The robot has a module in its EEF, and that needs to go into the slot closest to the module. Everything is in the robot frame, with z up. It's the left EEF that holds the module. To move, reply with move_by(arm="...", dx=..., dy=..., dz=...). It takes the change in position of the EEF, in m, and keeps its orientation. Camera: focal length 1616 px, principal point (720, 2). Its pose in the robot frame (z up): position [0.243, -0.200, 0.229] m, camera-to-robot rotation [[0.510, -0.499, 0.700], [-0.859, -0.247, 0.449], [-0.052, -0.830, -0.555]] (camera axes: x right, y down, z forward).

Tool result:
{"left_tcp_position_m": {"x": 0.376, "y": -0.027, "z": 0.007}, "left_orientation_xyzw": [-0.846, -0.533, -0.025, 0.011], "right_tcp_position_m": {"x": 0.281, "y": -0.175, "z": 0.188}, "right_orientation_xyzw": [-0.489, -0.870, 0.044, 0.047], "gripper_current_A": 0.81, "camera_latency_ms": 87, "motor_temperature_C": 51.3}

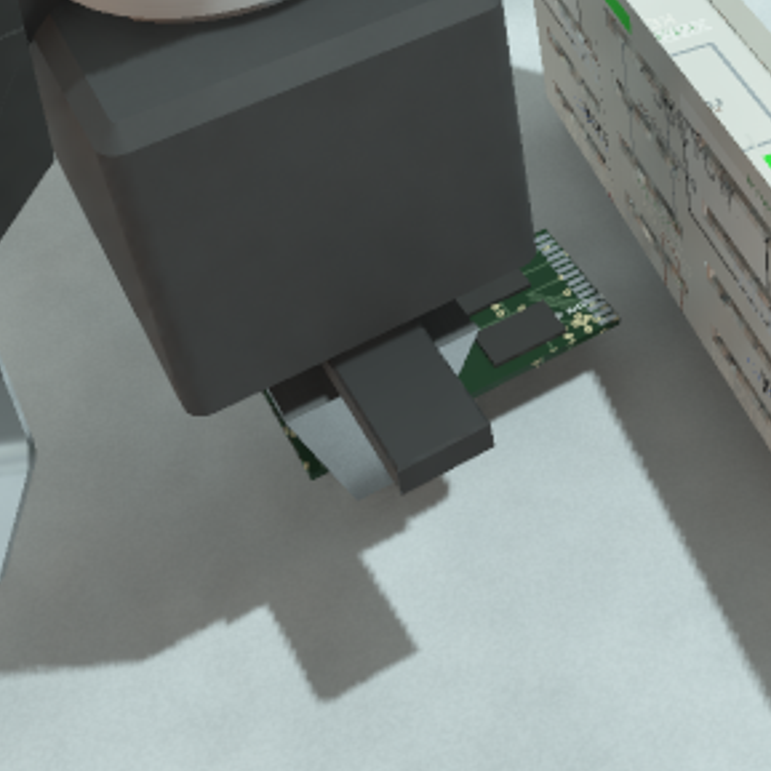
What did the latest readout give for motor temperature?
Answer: 51.3 C
